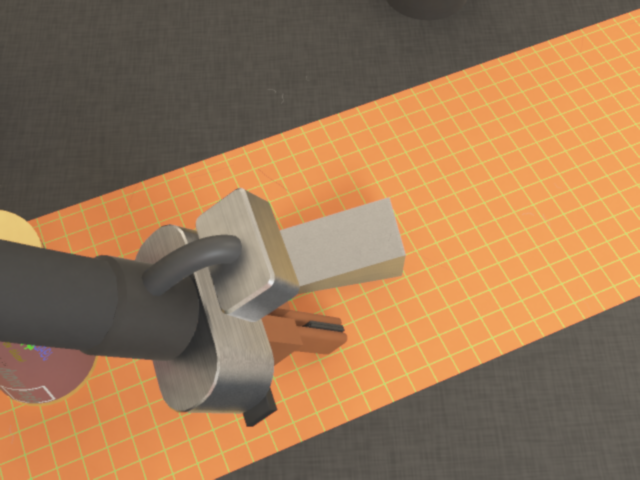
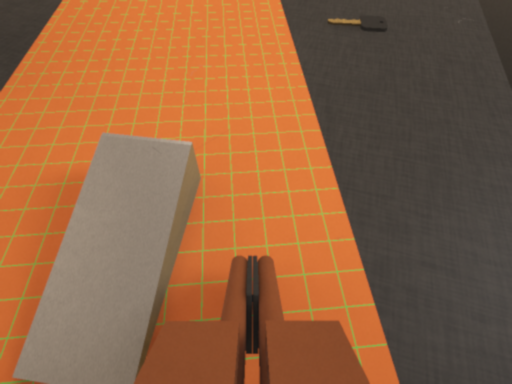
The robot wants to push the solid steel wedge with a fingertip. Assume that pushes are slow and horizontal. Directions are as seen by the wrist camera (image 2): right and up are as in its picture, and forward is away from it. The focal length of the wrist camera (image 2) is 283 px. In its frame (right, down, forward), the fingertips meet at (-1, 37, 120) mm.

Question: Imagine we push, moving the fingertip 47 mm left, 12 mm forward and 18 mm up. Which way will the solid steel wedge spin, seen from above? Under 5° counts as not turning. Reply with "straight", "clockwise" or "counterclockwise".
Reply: straight

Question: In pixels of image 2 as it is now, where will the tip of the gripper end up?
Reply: (151, 232)

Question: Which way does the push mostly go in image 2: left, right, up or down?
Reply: left
